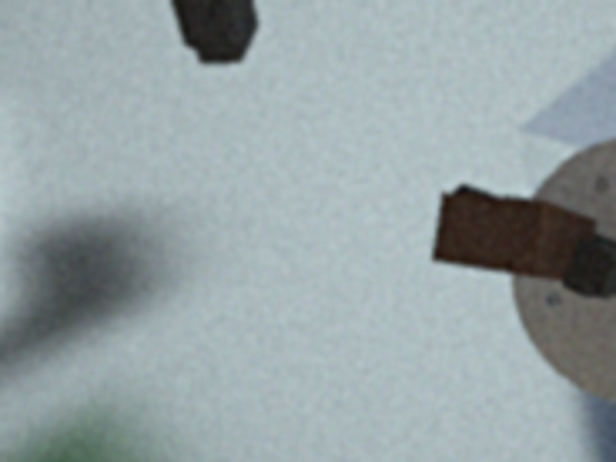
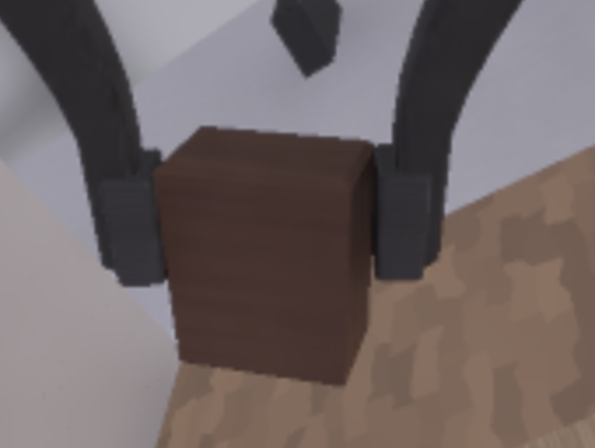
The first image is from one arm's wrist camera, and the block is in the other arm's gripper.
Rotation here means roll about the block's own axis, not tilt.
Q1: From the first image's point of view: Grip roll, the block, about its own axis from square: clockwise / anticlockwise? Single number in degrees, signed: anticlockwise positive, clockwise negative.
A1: 16.1
